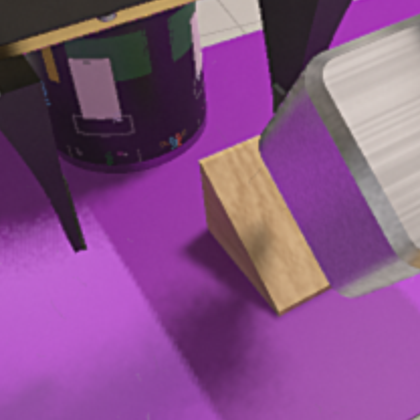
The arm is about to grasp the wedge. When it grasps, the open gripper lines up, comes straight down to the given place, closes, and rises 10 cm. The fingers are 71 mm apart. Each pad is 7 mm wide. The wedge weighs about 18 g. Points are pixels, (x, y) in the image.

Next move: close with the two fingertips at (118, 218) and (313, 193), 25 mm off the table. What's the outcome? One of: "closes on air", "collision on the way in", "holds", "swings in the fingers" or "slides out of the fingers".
slides out of the fingers
